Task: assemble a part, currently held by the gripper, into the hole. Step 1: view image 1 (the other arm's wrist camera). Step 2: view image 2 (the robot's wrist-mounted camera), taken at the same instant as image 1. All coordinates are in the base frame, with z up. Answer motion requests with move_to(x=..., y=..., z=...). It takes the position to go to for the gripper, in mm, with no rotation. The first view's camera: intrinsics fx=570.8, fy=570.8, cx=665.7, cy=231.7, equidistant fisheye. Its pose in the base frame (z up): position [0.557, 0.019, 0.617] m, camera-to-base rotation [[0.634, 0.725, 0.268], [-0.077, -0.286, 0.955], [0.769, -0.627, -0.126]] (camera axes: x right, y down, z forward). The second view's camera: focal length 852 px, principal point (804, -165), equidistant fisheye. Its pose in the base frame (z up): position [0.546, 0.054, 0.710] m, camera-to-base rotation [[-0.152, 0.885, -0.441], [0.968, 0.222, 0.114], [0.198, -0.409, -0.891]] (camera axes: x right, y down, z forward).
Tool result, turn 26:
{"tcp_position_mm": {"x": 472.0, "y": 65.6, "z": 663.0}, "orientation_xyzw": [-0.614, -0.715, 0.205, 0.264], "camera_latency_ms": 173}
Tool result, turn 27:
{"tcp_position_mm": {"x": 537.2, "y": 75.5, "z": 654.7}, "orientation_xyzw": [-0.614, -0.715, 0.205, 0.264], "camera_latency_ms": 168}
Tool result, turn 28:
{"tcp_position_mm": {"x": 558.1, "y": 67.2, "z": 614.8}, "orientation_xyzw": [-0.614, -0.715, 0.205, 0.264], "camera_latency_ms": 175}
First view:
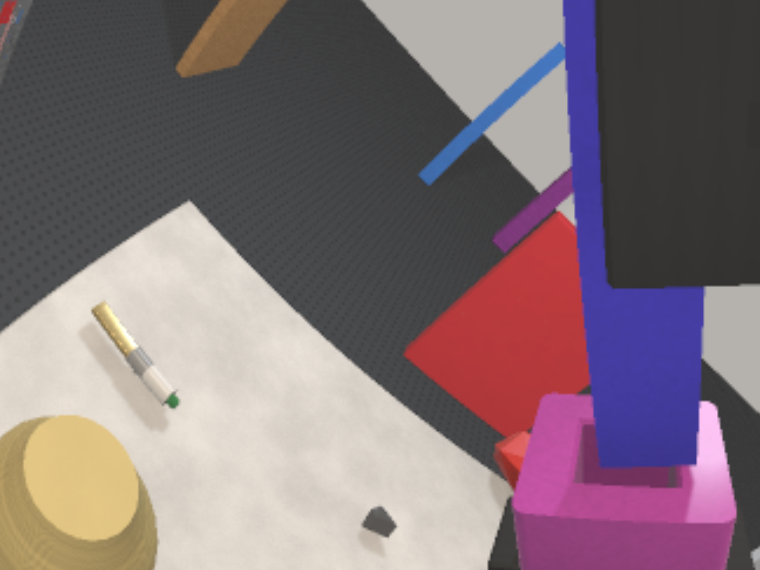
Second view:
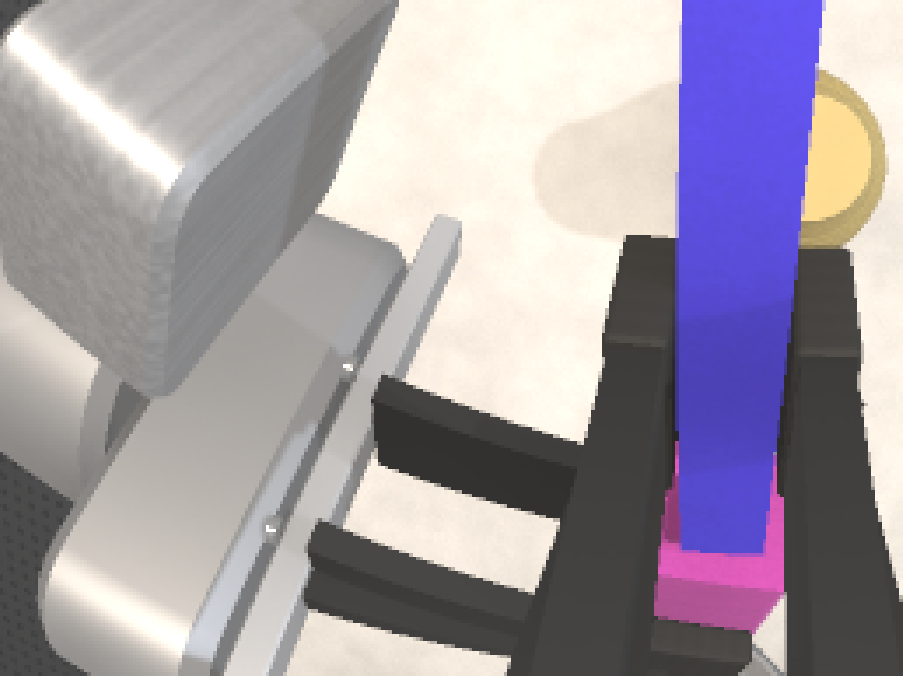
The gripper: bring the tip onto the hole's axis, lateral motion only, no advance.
move_to(x=556.4, y=65.6, z=613.0)
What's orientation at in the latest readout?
[-0.614, -0.715, 0.205, 0.264]
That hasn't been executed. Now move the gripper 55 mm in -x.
move_to(x=503.1, y=67.2, z=614.8)
